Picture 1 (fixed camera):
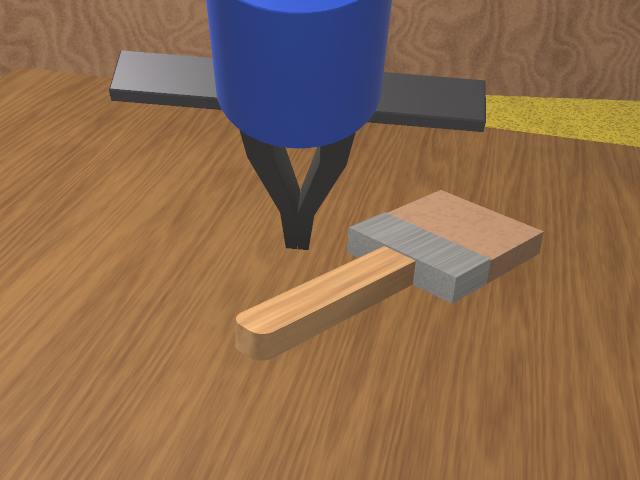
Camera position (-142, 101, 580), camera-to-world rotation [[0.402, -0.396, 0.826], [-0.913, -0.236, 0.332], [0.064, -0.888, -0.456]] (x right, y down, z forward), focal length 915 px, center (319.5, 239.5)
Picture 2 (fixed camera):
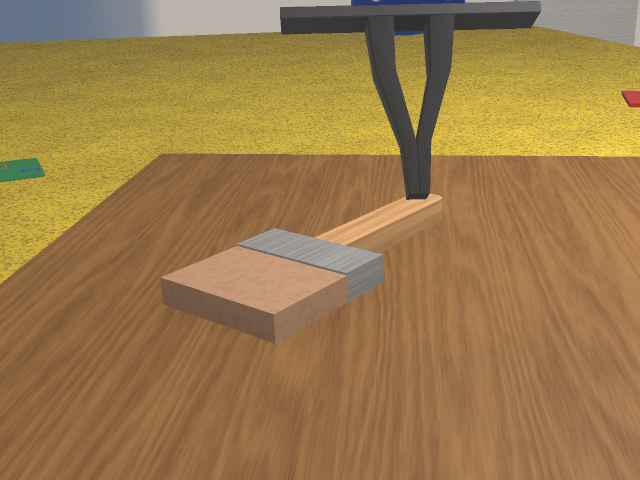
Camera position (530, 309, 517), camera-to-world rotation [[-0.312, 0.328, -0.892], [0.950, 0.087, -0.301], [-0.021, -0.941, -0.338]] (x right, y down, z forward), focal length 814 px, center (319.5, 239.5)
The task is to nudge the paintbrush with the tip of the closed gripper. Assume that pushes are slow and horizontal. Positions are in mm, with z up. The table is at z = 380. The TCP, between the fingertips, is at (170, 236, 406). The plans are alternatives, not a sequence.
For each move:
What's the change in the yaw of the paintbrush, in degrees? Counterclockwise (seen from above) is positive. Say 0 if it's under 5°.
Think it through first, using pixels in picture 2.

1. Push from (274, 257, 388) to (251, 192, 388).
Center of mass: (315, 260)
Path: (414, 334) to (268, 289)
Looking along the push, its line passes 39 mm left of the center of mass.
Pushing on the left turns it clockwise.
Answer: -17

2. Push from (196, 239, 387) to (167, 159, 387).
Center of mass: (315, 260)
Path: (410, 254) to (268, 220)
Looking along the push, its line passes 28 mm right of the center of mass.
Pushing on the right turns it counterclockwise.
Answer: 47

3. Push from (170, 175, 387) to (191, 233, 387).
Center of mass: (315, 260)
Path: (296, 224) to (401, 249)
Looking along the push, its line passes 31 mm left of the center of mass.
Pushing on the left turns it clockwise.
Answer: -30

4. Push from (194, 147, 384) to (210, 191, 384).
Center of mass: (315, 260)
Path: (225, 241) to (300, 261)
Looking along the push, its line passes 1 mm right of the center of mass.
That leaves almost no lever to turn it.
Answer: 0

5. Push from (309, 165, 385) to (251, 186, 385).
Center of mass: (315, 260)
Path: (134, 350) to (253, 293)
Looking along the push, its line passes 1 mm right of the center of mass.
That leaves almost no lever to turn it.
Answer: 0
